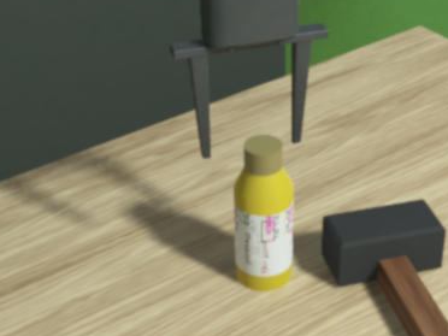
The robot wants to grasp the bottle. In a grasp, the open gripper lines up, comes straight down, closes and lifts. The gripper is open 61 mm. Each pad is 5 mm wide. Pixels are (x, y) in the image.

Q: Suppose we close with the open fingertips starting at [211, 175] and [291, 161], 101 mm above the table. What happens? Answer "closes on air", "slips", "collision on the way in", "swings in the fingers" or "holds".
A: holds
